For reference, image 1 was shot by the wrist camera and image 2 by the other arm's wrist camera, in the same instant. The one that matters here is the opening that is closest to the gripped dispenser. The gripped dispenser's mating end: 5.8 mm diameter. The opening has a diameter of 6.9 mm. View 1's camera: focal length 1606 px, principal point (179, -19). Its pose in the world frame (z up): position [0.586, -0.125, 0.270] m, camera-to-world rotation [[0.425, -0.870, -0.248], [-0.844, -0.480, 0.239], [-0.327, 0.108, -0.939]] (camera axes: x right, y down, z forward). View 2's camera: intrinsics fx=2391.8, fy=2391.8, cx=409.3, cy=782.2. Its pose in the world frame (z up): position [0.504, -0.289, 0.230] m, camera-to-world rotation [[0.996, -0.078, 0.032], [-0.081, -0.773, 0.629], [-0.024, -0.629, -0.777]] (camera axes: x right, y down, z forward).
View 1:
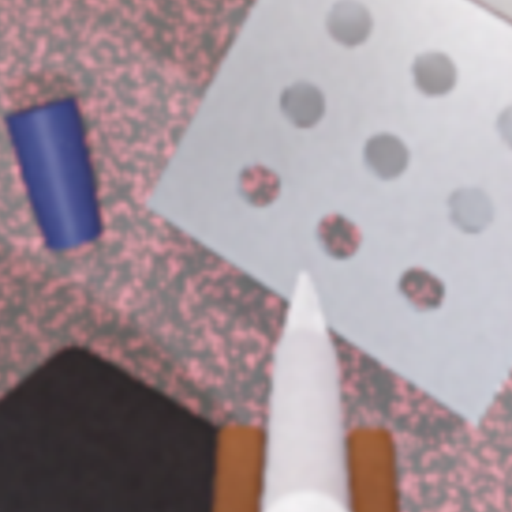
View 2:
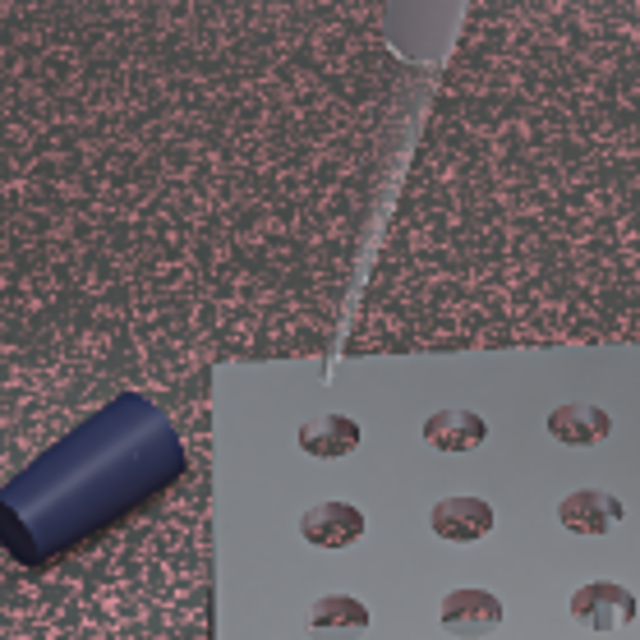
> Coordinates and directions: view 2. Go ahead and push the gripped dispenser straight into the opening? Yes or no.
No. Swing the gripped dispenser's tail end 12° left and 10° farther from the camera, pivoting on its tip. Then push it straight in.
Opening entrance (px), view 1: (338, 236)
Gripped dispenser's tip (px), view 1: (304, 276)
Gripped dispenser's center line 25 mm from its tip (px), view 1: (305, 316)
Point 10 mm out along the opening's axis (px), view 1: (321, 254)
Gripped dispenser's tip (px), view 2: (324, 381)
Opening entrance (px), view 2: (332, 524)
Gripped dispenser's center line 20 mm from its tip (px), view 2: (361, 246)
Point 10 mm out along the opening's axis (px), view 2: (327, 456)
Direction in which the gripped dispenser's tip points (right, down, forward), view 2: [-0.20, 0.49, 0.85]
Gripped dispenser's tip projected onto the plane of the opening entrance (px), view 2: (334, 526)
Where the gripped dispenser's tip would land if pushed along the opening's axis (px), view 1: (340, 236)
